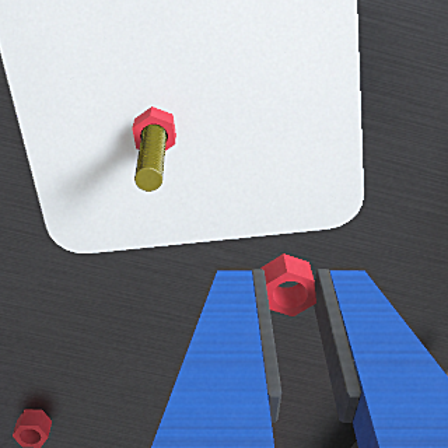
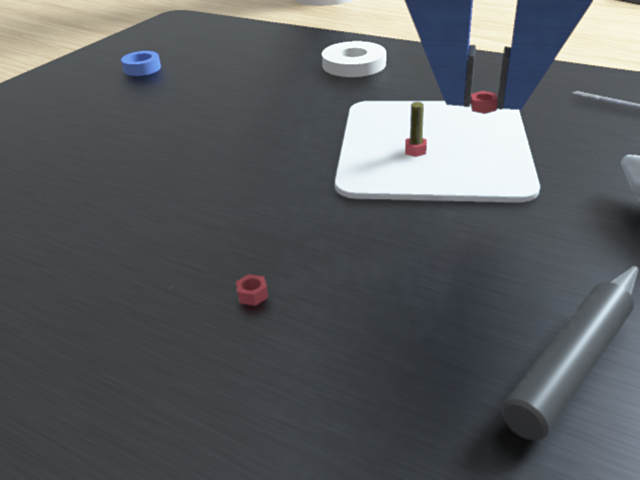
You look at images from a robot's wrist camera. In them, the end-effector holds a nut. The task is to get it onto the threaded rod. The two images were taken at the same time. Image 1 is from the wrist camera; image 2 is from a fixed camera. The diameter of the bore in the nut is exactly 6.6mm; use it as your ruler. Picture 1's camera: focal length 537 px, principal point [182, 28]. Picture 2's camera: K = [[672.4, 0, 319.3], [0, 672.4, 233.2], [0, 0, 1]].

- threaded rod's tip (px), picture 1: [148, 180]
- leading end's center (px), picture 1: [286, 274]
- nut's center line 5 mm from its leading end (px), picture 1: [290, 294]
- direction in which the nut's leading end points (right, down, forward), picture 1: [0.03, -0.32, 0.95]
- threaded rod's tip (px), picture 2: [417, 104]
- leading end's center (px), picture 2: [483, 108]
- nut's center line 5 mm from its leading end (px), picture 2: [484, 96]
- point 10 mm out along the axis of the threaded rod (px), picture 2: [418, 82]
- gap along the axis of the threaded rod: 7 mm
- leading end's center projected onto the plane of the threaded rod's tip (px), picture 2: [481, 126]
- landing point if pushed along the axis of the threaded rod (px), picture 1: [280, 248]
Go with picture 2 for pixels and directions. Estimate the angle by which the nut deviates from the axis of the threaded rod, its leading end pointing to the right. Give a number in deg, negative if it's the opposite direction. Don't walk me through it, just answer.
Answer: 1
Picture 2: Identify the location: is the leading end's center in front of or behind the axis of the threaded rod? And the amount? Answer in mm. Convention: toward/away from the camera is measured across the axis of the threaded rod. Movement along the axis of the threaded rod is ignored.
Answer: in front, 19 mm
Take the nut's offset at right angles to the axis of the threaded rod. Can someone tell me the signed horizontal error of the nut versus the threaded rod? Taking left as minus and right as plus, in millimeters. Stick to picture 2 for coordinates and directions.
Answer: +27 mm
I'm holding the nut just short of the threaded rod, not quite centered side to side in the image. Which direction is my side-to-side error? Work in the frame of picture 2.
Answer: Rightward.
